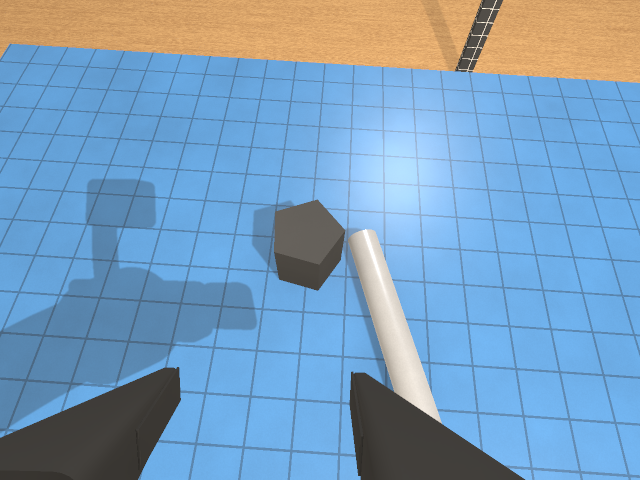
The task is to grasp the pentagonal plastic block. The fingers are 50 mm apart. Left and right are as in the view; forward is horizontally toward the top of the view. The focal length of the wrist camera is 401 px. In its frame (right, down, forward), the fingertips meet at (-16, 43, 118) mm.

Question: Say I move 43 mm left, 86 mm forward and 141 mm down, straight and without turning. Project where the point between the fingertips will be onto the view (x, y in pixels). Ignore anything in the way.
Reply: (232, 285)

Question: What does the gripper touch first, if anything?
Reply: The table

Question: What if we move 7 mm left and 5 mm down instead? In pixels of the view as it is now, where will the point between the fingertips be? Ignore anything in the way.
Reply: (245, 388)

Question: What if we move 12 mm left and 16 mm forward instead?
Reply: (230, 331)
